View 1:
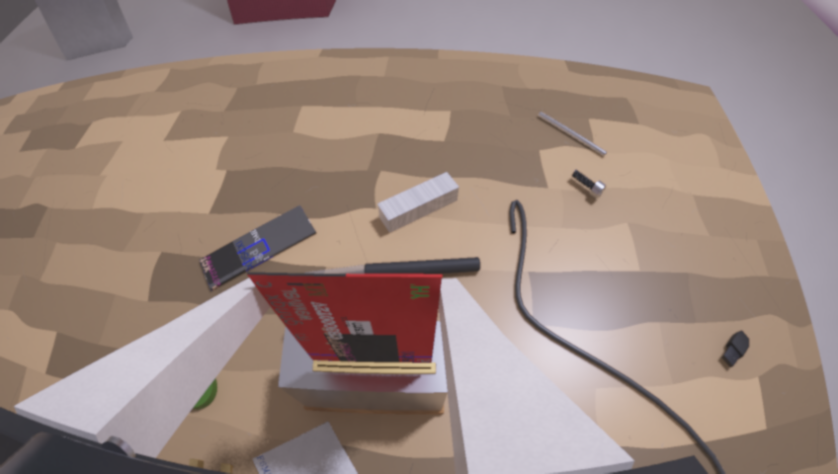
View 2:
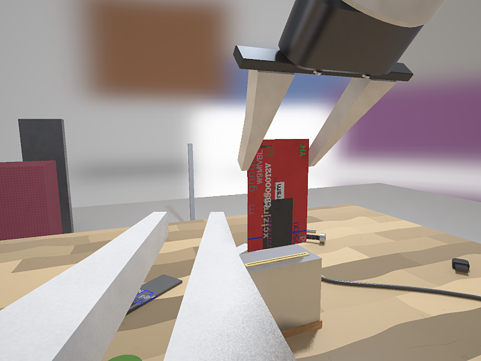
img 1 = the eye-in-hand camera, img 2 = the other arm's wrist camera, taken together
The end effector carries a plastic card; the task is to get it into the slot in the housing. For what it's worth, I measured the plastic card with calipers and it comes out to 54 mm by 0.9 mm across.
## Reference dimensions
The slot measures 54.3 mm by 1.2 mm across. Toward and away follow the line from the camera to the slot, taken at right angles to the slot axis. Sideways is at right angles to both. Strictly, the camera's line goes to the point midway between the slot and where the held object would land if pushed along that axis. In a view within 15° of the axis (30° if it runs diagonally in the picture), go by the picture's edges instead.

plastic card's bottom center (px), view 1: [371, 361]
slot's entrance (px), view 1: [373, 367]
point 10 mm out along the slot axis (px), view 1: [371, 361]
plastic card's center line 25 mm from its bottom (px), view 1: [365, 345]
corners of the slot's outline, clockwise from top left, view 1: [319, 364], [428, 366], [428, 369], [319, 366]
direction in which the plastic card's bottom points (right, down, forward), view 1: [0.00, 0.53, 0.85]
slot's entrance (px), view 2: [277, 258]
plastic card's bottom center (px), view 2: [278, 246]
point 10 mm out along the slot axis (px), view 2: [278, 247]
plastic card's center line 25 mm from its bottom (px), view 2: [278, 216]
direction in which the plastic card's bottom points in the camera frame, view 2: [0.01, 0.99, 0.15]
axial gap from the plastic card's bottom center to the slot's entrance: 10.1 mm
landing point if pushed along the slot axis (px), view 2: [278, 258]
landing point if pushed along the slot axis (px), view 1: [373, 367]
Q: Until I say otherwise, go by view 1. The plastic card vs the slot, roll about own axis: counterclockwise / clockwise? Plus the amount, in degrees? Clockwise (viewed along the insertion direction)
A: 0°
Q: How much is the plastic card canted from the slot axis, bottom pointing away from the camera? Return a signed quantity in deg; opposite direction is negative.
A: 0
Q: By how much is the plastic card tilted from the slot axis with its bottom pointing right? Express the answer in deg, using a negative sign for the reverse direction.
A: 0
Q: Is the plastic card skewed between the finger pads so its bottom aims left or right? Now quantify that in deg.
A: 0°
